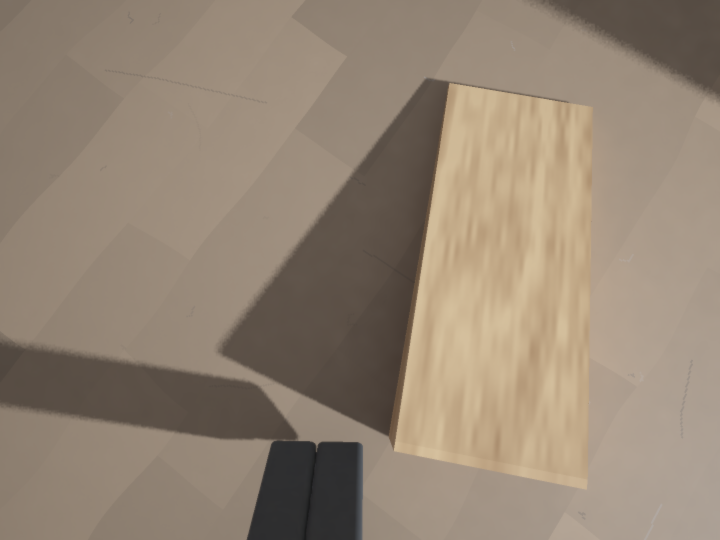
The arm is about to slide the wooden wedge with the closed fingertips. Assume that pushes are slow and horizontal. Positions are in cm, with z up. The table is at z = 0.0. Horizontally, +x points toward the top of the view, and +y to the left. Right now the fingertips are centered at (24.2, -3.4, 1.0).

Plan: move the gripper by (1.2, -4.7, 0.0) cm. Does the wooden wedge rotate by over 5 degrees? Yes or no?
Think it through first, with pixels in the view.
The push goes from (317, 457) to (518, 404).
In the view, it goes mostly right.
The center of mass is at (495, 305).
The push's line passes below the center of mass.
Pushing right, below the center of mass, turns it counterclockwise.
Answer: Yes

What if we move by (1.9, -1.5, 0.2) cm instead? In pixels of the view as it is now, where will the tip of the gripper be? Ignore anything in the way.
(382, 375)
